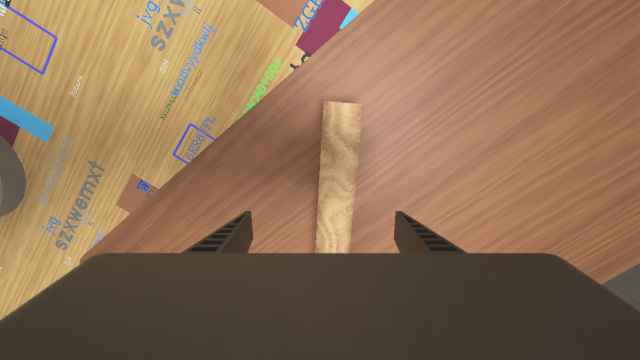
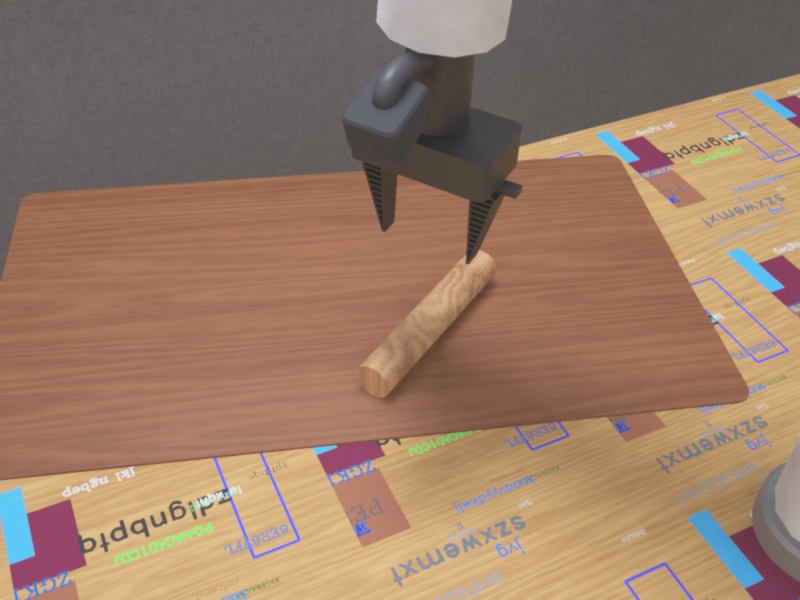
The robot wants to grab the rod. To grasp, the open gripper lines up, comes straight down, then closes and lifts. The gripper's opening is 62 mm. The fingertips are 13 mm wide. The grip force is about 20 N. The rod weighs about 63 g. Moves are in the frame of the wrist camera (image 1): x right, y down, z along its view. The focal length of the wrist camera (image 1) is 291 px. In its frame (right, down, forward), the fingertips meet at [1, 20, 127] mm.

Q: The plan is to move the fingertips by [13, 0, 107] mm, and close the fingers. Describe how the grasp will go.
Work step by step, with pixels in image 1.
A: Open fingertips: [299, 204] and [376, 204]
Their height above the table: 16 mm
Way in: clear.
The fingers overlap it by 13 mm from their tips.
Width at the pads: 28 mm
Once gripped, the pads press on it about 5° from head-on.
Weight: about 63 g
Center of mass: [335, 203], 0 mm horizontally from the middle of where it's gripped
The pads can hold that.
Answer: It's held firmly, and lifts cleanly.

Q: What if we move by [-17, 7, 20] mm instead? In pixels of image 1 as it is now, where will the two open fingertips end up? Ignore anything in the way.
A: [228, 233] and [351, 233]

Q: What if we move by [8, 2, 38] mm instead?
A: [282, 217] and [392, 217]

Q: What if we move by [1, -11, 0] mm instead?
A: [255, 200] and [397, 199]

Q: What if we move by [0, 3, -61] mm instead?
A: [190, 279] and [463, 279]
